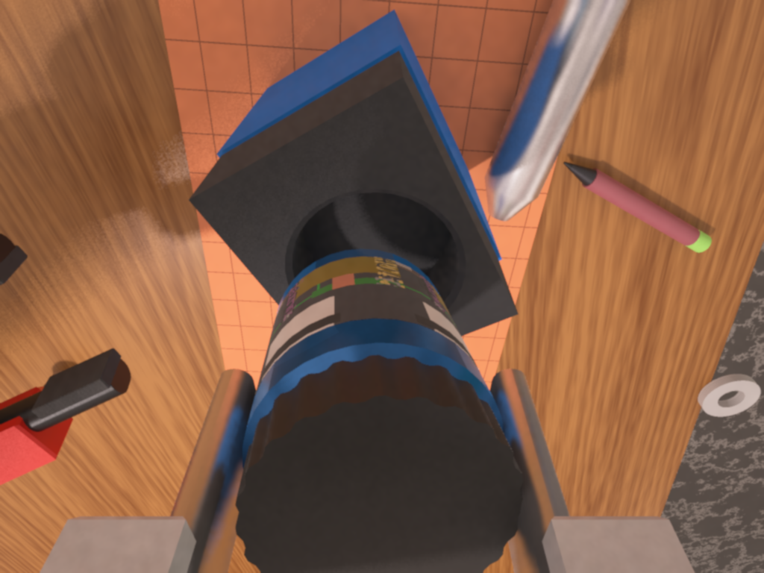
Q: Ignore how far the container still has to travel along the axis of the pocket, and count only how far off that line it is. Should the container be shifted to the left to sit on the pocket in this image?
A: No

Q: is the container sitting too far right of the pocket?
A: no

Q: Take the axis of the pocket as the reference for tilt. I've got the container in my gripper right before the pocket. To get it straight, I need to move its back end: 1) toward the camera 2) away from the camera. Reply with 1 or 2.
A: 2

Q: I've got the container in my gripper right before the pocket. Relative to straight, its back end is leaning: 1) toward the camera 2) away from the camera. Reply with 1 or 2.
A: 1

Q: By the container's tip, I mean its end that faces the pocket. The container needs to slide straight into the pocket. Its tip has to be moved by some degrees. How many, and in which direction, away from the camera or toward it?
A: 14 degrees, toward the camera.

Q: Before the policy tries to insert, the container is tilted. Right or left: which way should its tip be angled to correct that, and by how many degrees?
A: Right, 5 degrees

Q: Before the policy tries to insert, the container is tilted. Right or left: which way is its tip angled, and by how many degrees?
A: Left, 5 degrees

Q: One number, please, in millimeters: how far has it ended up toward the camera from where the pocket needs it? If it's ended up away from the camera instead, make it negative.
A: -9 mm
